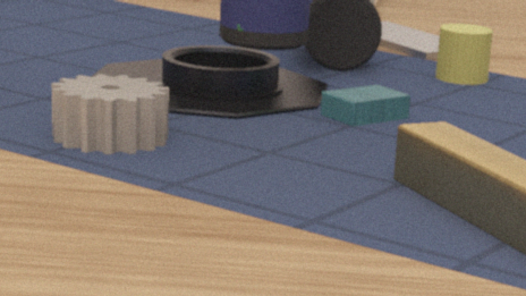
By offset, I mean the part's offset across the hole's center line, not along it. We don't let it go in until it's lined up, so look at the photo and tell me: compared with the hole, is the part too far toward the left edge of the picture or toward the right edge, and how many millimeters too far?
Toward the right edge, 17 mm
